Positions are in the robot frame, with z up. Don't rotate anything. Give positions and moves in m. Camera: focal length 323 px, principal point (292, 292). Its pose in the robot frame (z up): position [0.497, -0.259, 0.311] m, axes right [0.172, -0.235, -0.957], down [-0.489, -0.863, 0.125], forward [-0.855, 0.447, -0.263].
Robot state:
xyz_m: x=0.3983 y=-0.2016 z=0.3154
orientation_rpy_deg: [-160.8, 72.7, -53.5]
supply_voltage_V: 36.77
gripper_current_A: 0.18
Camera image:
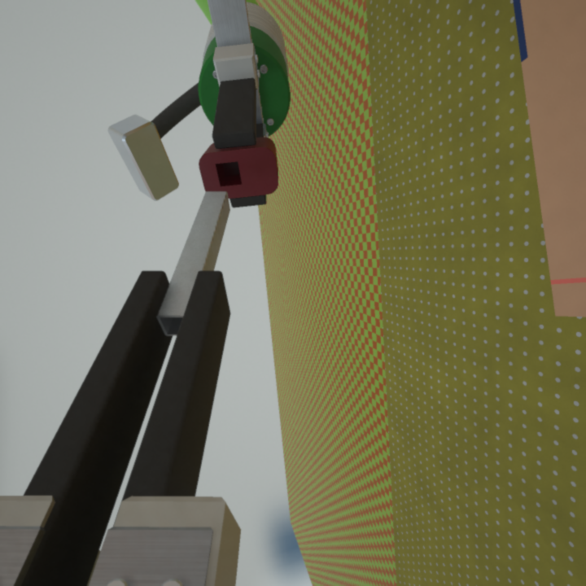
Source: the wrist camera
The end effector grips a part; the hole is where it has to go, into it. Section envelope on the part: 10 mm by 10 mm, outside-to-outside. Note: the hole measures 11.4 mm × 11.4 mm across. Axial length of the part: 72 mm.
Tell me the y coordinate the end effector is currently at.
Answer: -0.2016 m
